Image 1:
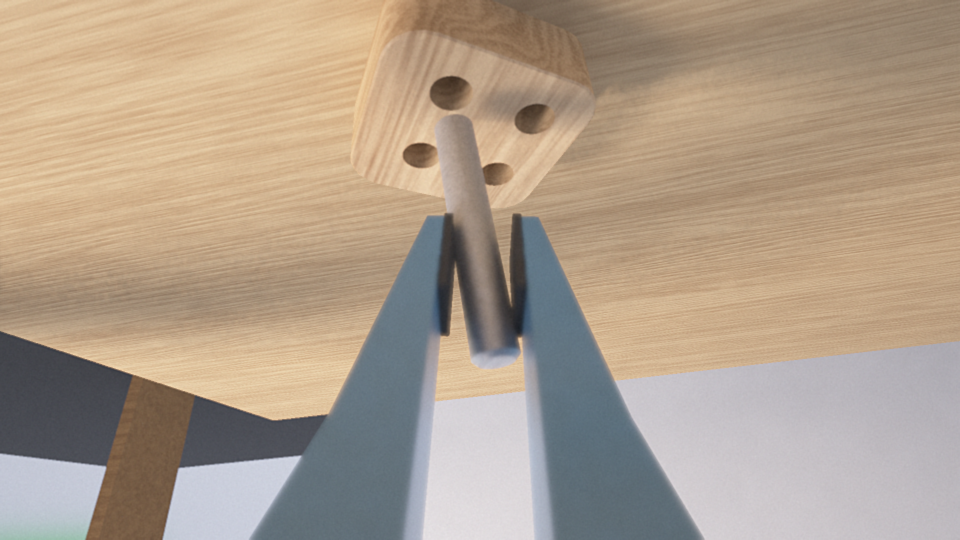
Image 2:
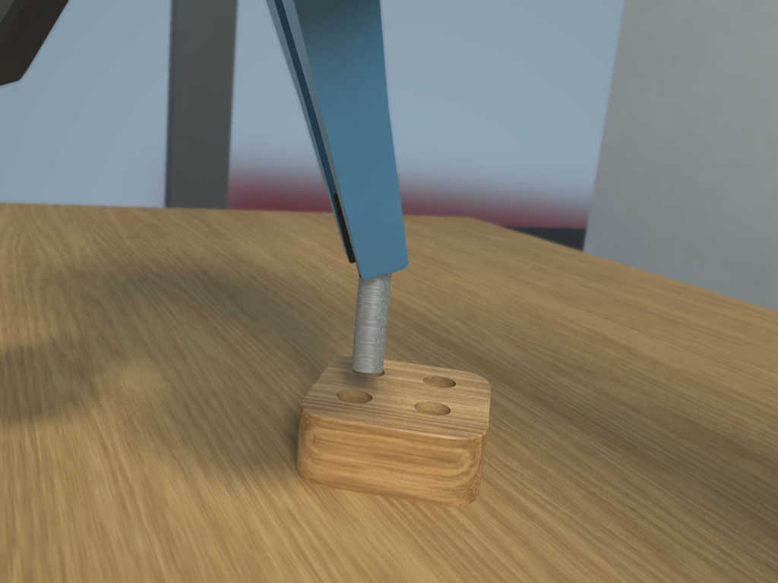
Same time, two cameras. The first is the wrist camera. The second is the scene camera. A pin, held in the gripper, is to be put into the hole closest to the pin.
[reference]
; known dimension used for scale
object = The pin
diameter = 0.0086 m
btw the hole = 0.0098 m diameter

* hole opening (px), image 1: [451, 93]
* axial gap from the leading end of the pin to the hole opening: 6.8 mm
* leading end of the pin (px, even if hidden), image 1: [453, 125]

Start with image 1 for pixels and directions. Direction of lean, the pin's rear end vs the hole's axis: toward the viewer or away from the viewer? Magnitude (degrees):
away, 1 degree
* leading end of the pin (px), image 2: [366, 372]
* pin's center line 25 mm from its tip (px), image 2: [374, 282]
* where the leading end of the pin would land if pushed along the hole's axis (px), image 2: [364, 396]
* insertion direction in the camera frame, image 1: [-0.06, -0.88, 0.48]

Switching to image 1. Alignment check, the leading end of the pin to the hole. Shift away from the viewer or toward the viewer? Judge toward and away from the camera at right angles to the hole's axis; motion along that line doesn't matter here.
toward

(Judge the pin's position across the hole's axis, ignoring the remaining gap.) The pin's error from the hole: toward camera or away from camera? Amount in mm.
Away from camera, 2.8 mm.

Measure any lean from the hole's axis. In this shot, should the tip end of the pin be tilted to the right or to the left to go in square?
It should be tilted to the right.

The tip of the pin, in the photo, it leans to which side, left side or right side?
left
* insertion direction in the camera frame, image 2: [-0.10, 0.97, 0.23]
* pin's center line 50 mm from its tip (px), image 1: [492, 334]

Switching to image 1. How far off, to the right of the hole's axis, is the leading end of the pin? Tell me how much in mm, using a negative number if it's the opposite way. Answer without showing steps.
0.1
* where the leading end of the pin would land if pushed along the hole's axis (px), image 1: [452, 103]
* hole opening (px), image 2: [354, 396]
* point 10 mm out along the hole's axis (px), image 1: [452, 126]
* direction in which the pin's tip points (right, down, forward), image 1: [-0.16, -0.87, 0.46]
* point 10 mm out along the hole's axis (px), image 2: [357, 361]
